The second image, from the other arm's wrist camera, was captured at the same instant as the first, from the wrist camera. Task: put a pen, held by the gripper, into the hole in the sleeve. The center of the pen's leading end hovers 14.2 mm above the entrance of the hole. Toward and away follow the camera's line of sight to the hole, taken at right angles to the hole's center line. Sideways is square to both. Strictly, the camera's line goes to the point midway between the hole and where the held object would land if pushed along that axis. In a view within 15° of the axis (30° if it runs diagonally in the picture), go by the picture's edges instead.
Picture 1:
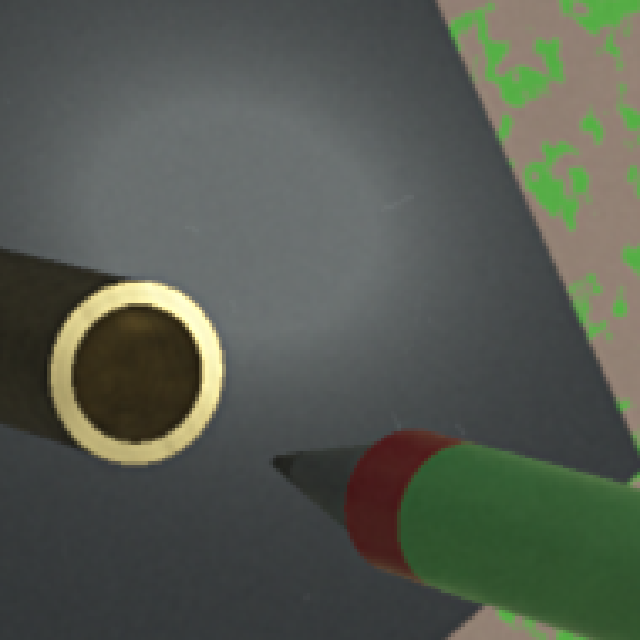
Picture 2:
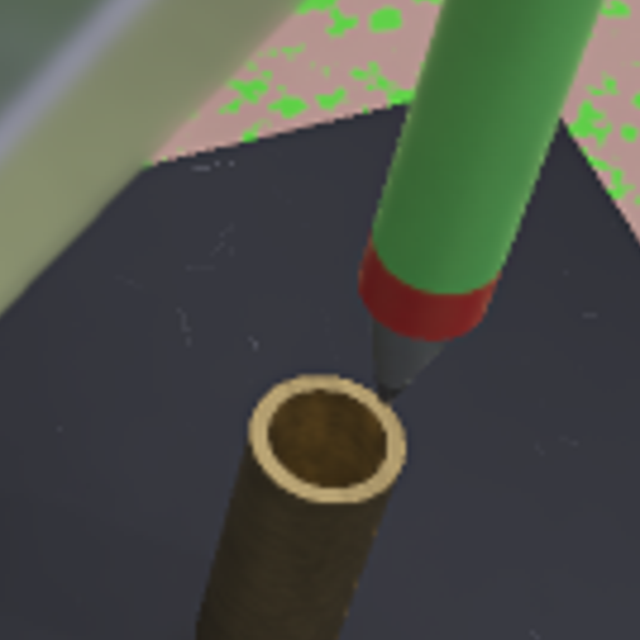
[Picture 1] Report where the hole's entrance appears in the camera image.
[139, 373]

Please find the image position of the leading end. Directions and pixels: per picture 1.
[277, 462]

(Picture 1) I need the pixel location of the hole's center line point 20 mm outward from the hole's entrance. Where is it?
[286, 415]

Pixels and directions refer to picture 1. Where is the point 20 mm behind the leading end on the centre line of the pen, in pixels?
[439, 510]

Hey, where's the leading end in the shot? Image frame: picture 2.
[384, 399]

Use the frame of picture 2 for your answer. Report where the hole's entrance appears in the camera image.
[327, 438]

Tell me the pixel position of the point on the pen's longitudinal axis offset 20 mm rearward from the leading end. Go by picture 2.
[432, 261]

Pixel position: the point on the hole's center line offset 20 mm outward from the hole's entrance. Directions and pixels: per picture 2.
[368, 312]

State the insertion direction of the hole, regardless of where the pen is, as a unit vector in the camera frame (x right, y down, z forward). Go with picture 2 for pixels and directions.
[-0.03, 0.57, 0.82]

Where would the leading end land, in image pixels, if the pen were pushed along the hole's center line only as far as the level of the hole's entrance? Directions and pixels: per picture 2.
[354, 486]

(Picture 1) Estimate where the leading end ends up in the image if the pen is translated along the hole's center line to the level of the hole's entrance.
[175, 430]

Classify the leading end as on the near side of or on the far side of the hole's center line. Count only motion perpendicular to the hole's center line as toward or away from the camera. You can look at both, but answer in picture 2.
near side

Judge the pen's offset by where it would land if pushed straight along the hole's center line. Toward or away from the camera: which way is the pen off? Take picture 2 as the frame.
Toward the camera

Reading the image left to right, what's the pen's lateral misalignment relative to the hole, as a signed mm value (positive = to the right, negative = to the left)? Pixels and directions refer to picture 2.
+3.7 mm

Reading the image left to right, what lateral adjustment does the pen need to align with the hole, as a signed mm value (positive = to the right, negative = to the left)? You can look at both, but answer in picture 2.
-3.7 mm

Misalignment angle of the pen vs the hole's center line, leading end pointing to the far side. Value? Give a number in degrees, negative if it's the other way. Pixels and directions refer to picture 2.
0

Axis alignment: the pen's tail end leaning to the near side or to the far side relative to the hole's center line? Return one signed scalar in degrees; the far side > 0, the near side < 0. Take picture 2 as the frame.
0

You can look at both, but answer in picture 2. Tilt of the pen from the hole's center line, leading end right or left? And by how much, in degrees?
0°
